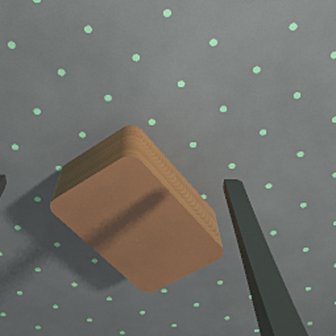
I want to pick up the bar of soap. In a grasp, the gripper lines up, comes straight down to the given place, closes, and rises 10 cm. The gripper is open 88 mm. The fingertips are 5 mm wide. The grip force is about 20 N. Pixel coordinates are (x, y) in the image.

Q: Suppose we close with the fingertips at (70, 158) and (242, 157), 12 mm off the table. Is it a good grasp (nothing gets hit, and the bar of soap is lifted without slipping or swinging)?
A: No.
